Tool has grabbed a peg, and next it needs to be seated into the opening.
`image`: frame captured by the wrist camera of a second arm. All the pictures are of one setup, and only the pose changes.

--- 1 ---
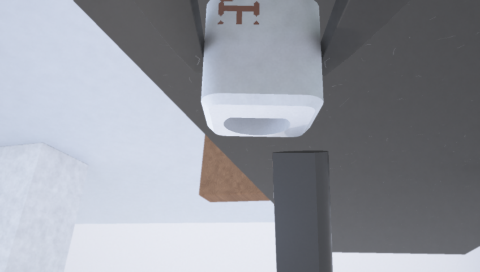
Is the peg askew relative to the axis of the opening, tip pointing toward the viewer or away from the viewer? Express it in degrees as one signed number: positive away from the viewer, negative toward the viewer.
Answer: -17.5

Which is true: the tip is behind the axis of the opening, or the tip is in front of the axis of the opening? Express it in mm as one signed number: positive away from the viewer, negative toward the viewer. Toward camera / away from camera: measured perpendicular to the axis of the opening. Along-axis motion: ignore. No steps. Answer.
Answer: +11

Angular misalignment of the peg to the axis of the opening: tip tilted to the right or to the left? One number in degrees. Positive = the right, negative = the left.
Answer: -1.5
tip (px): [300, 151]
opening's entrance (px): [256, 125]
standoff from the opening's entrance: 6 mm

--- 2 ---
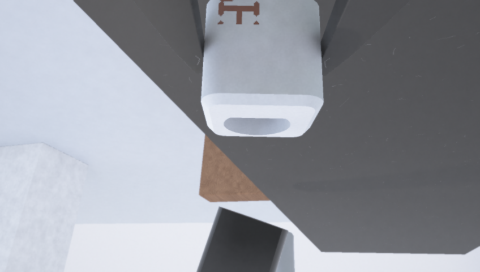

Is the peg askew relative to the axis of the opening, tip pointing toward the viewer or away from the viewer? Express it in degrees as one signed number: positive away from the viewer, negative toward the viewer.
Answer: -5.2

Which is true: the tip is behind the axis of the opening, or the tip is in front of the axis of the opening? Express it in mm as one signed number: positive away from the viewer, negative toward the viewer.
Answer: -16

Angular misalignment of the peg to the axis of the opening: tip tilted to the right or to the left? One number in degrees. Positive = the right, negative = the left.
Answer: +17.8
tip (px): [253, 218]
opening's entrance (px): [256, 125]
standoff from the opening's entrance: 32 mm

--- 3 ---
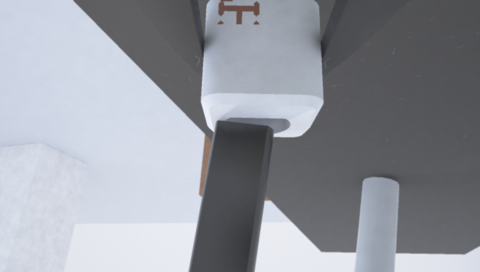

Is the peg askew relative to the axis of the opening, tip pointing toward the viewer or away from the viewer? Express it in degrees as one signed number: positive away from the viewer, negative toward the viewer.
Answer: -1.6

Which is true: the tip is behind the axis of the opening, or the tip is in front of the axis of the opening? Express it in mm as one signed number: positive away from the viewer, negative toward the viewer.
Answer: -1

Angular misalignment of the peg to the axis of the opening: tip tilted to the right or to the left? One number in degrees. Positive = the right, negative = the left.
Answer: +7.7
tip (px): [244, 128]
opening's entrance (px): [256, 125]
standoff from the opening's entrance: 1 mm

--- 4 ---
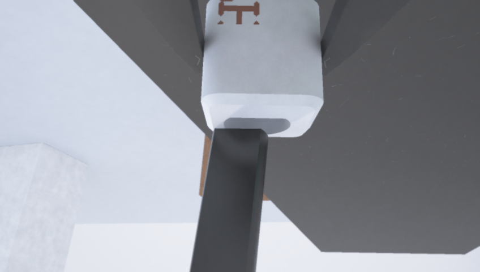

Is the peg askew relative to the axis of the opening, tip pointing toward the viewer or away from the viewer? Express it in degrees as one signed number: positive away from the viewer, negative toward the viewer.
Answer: +9.8

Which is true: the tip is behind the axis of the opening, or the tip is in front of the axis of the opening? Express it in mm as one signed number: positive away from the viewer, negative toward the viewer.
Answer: +7

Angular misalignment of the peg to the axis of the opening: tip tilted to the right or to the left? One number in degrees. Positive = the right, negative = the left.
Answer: +5.3
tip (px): [240, 136]
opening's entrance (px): [256, 125]
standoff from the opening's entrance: 2 mm
